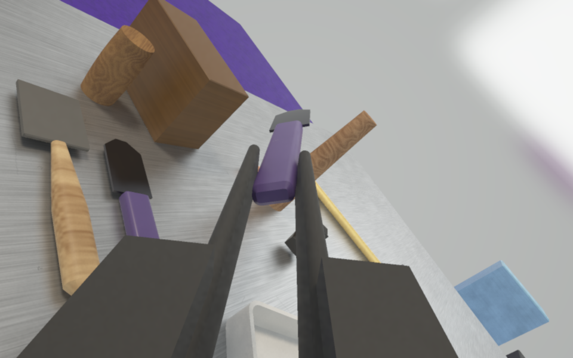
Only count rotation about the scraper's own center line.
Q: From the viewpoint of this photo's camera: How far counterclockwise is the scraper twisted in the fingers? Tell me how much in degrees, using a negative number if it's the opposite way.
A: 18
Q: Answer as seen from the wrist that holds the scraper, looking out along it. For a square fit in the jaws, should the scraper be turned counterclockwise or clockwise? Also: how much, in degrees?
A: Clockwise, 18 degrees
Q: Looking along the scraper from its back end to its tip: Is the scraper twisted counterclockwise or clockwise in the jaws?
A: Counterclockwise
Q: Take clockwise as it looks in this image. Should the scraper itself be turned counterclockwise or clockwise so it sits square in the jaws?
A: Clockwise
